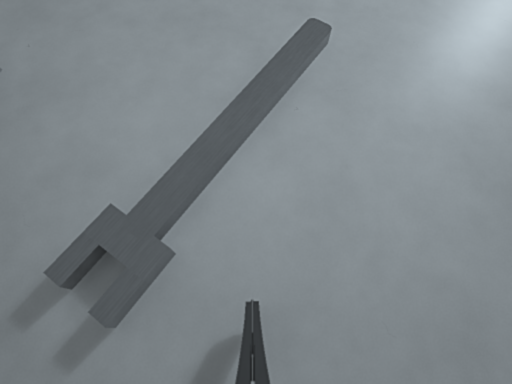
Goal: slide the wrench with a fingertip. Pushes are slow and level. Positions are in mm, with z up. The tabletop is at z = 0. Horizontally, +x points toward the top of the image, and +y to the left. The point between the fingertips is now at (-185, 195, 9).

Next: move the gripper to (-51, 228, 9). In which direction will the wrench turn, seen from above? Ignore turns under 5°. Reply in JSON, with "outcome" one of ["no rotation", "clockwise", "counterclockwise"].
{"outcome": "no rotation"}

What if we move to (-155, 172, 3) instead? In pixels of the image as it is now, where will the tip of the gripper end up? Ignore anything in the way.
(290, 258)
